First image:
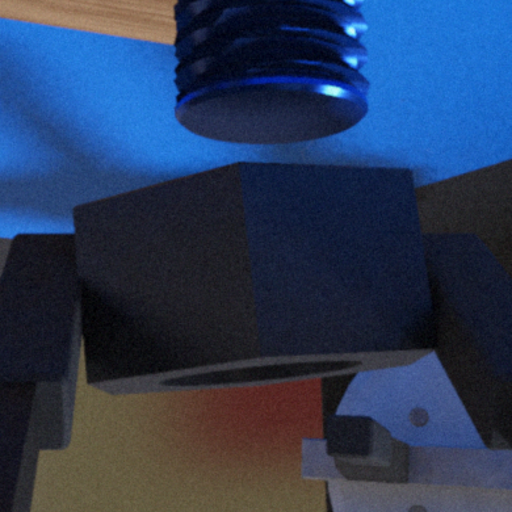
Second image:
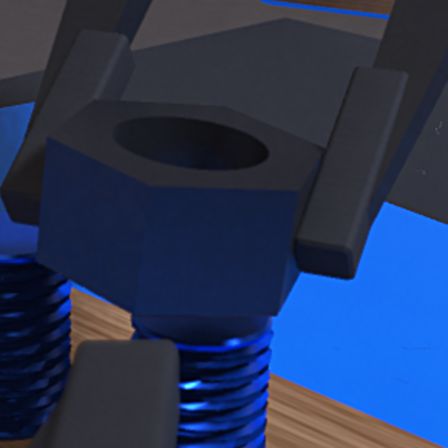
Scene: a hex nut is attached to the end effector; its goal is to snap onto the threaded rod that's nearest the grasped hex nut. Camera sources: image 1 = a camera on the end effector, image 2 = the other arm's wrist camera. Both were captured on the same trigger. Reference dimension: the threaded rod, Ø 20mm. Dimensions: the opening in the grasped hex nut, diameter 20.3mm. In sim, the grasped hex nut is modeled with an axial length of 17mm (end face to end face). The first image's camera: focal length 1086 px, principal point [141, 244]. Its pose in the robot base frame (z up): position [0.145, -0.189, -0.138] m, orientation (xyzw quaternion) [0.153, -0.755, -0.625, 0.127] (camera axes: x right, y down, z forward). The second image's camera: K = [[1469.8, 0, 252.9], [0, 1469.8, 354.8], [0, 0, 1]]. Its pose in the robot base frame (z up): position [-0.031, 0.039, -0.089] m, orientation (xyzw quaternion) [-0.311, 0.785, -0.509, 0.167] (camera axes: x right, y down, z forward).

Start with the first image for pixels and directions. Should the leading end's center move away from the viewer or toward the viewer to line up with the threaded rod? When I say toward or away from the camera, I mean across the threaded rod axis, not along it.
Toward

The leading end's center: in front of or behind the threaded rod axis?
Behind

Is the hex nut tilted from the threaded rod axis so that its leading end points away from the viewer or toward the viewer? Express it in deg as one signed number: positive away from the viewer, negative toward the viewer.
0

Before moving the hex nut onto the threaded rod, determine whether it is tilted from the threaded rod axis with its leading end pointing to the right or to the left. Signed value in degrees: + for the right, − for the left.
-5

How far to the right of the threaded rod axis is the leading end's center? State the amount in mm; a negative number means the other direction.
-3.3

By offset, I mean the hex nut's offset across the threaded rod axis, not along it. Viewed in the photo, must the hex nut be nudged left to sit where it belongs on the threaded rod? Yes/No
No
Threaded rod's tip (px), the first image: [271, 119]
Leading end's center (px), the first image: [240, 208]
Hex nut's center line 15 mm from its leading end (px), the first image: [257, 354]
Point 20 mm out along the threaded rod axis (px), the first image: [275, 318]
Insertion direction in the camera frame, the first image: [0.00, -0.98, 0.19]
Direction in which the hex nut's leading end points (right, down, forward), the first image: [-0.09, -0.98, 0.20]
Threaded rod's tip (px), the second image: [202, 313]
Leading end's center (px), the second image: [174, 264]
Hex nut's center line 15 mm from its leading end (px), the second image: [188, 157]
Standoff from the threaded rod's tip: 8.2 mm
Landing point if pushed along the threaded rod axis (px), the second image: [172, 321]
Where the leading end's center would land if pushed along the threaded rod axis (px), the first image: [239, 131]

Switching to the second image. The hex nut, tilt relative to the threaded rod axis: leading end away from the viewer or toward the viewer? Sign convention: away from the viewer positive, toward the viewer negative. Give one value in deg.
1

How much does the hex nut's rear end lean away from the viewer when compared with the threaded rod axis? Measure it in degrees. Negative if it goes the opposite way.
-1
